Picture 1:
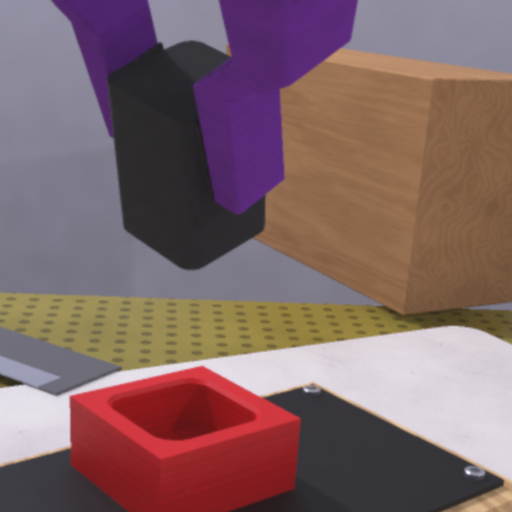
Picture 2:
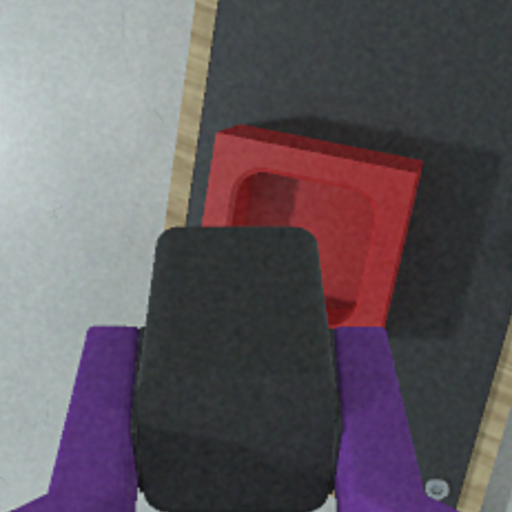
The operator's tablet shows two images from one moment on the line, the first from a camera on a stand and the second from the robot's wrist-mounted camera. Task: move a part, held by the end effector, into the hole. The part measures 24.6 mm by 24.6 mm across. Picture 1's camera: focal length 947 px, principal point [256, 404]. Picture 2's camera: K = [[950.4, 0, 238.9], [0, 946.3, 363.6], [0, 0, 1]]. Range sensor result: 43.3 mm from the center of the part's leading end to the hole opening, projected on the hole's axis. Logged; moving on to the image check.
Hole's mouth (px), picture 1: [183, 407]
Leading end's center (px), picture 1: [194, 225]
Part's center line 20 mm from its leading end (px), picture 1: [190, 146]
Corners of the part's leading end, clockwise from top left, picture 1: [116, 224], [197, 180], [272, 226], [190, 275]
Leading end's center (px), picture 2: [236, 294]
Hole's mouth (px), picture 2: [295, 251]
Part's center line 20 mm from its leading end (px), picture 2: [236, 374]
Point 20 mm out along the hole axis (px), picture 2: [274, 274]
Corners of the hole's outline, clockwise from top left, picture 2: [239, 167], [380, 197], [350, 332], [217, 301]
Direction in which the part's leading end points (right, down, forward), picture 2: [0.00, -0.62, 0.78]
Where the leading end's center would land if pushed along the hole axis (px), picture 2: [291, 239]
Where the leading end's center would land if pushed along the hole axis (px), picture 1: [188, 403]

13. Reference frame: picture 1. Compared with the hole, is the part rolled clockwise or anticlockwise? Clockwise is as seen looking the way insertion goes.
Anticlockwise

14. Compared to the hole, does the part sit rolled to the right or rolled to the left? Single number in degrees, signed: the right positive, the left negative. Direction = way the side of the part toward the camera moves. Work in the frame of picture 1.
7

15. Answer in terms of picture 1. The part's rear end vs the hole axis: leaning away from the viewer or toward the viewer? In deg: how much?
23° toward

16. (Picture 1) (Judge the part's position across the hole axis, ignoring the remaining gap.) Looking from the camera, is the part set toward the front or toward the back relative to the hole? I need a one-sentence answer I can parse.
It is set toward the back.

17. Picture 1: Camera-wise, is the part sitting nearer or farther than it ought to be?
farther

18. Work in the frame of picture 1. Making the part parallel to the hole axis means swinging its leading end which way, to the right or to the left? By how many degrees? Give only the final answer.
4° left
